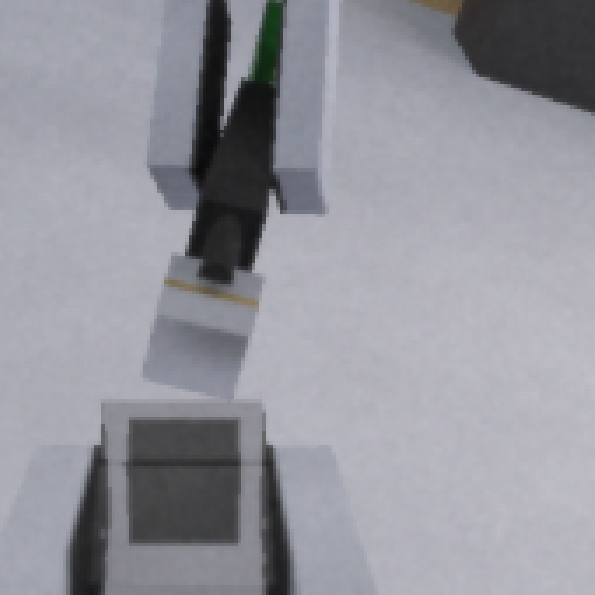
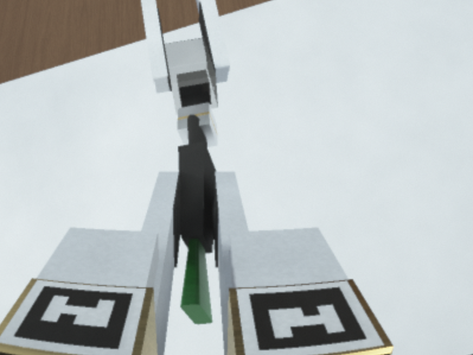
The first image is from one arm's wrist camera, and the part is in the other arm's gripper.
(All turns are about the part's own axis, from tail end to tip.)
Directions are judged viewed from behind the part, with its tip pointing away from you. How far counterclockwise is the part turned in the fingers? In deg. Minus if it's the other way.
15
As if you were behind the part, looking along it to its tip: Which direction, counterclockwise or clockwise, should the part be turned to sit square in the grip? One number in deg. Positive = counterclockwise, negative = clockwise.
-15
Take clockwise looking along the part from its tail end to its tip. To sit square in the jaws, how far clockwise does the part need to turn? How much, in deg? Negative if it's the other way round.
15
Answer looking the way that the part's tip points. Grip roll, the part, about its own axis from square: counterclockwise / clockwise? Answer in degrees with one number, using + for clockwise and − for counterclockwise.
-15
